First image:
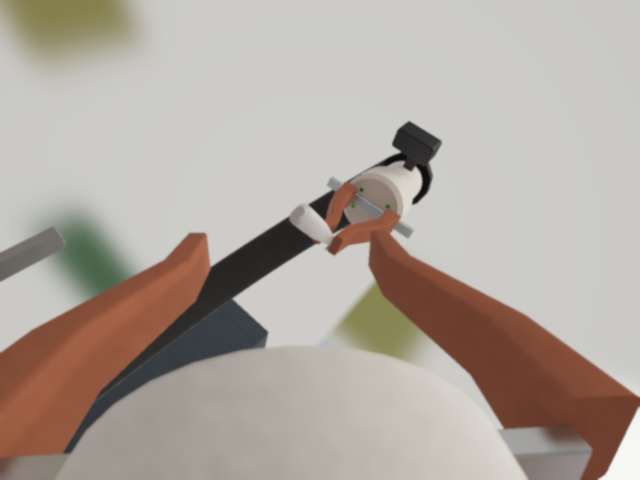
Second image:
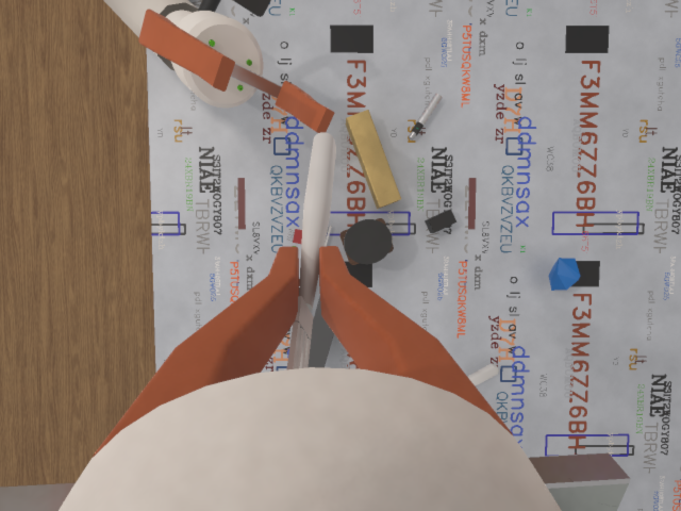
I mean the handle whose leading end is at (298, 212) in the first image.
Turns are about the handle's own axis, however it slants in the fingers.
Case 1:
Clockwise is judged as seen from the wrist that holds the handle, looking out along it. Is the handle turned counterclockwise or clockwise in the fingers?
Counterclockwise
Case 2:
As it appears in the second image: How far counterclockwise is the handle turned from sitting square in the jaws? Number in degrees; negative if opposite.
+13
